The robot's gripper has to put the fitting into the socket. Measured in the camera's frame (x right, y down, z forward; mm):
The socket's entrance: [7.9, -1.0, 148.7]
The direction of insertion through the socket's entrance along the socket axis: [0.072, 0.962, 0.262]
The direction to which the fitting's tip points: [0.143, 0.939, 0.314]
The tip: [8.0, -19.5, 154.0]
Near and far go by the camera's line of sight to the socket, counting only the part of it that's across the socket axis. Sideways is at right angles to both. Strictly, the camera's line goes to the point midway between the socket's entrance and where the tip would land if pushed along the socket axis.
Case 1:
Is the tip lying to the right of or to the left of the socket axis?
Right
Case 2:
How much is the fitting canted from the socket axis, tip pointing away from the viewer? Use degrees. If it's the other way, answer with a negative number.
3
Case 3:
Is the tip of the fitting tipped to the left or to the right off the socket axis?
Right
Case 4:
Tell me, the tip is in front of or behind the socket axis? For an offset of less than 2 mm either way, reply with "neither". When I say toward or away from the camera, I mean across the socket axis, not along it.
Behind
